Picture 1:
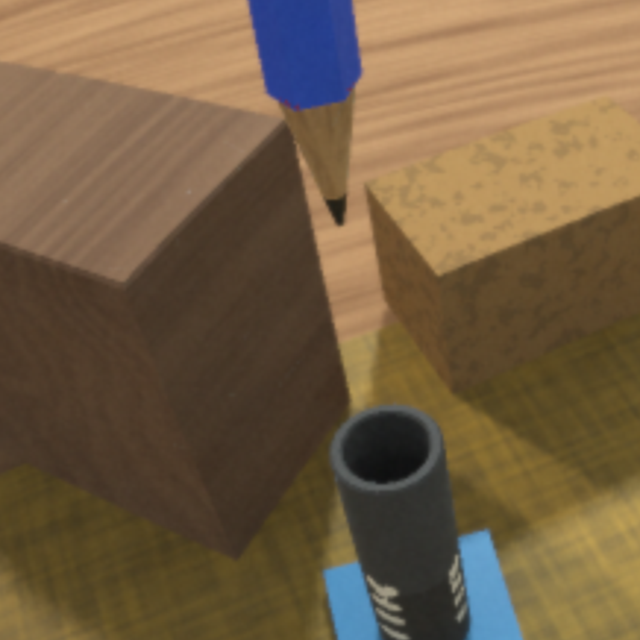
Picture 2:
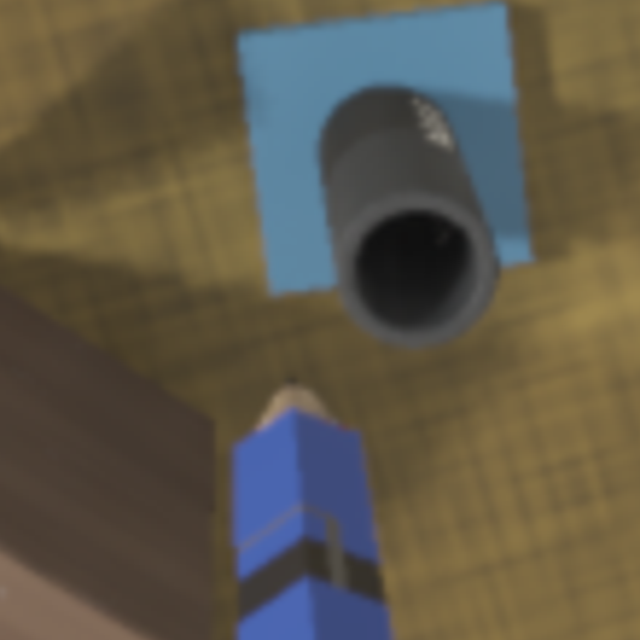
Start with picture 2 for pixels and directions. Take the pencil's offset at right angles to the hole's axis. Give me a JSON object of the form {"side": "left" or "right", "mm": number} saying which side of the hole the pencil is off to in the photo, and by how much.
{"side": "left", "mm": 11.4}
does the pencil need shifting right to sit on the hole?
yes
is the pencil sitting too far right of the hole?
no
